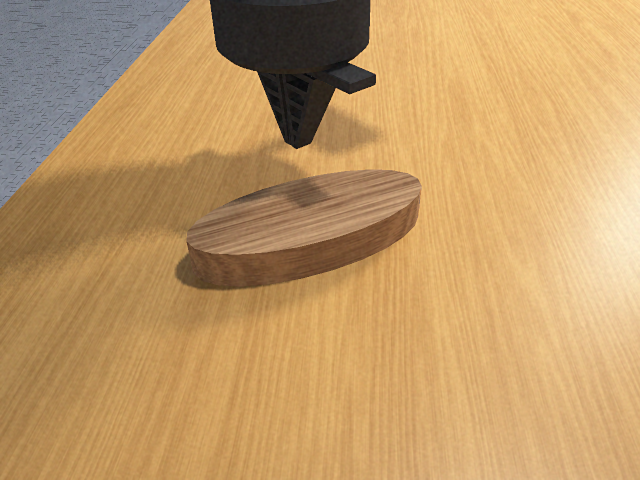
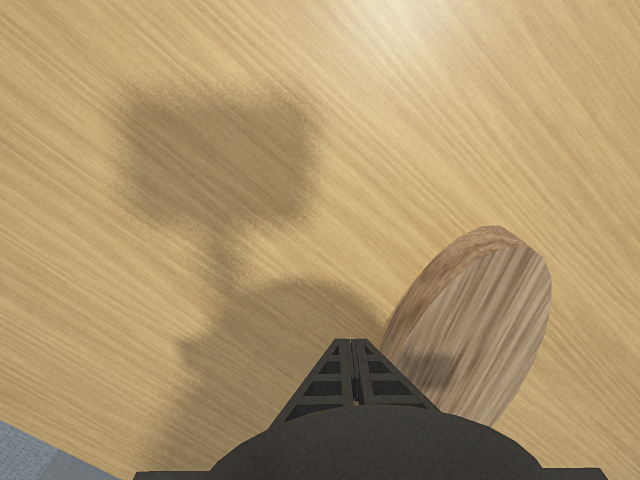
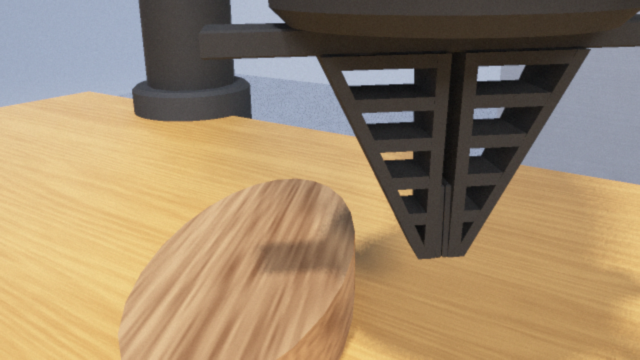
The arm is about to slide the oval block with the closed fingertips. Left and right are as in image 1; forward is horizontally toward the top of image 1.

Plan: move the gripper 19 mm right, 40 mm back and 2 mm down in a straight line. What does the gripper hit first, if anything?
Nothing
